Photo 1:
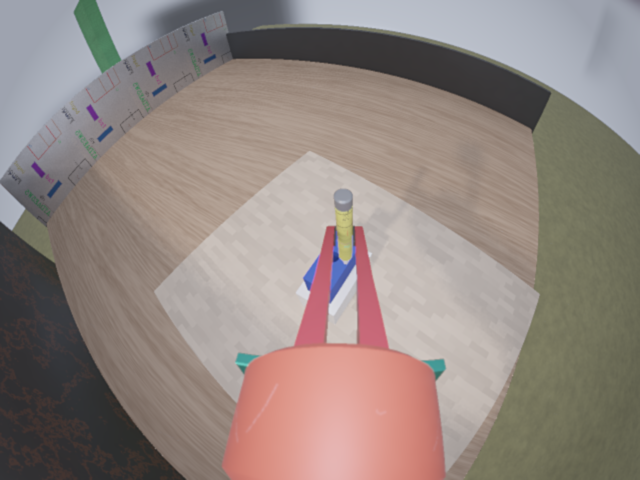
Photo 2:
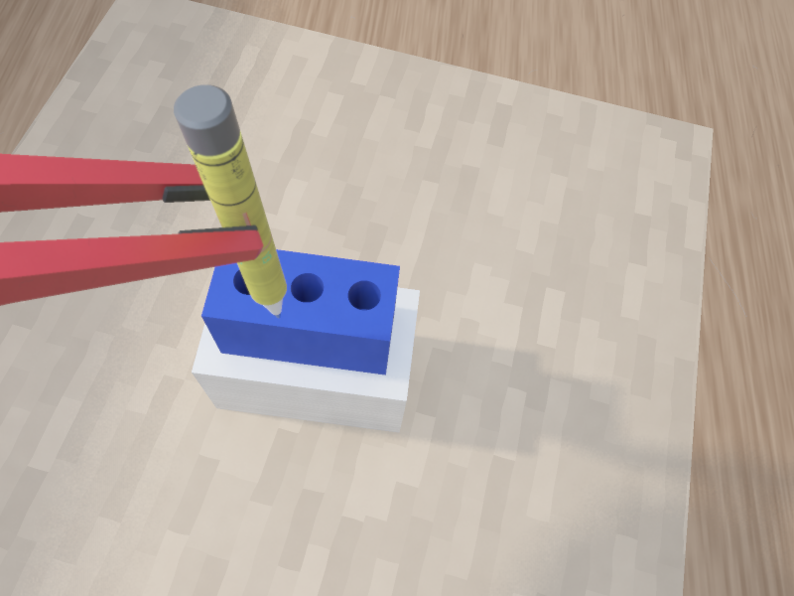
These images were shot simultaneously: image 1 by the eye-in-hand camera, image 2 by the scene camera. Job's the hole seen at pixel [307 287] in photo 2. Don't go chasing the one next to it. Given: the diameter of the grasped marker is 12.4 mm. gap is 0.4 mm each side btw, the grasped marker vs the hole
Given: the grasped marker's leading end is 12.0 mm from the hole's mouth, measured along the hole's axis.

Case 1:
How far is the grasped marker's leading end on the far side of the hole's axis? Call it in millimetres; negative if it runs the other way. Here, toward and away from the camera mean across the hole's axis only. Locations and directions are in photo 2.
-15.5
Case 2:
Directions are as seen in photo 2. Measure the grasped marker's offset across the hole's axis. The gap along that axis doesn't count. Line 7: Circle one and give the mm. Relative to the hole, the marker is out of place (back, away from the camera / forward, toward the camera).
Forward, toward the camera, 15.5 mm
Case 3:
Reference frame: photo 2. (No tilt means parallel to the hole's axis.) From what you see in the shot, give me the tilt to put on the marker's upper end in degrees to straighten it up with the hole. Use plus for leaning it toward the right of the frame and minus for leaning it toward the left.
2°
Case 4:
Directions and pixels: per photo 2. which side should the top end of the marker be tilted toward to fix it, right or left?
right
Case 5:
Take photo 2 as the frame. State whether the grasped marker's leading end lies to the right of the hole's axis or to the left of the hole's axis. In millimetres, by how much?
12.8 mm left
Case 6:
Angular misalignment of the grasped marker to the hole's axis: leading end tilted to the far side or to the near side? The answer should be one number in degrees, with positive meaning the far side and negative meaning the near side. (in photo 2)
-1
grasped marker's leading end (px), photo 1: x=345, y=264
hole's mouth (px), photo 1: x=333, y=256
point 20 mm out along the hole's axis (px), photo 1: x=332, y=248
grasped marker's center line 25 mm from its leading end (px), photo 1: x=345, y=254
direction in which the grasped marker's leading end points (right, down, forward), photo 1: [0.10, 0.48, 0.87]
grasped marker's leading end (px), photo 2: x=278, y=317
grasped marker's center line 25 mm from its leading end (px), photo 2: x=267, y=286
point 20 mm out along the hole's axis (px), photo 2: x=303, y=263
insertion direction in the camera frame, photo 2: [-0.06, 0.44, 0.89]
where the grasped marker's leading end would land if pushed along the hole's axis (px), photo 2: x=282, y=329
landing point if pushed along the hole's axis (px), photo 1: x=345, y=269
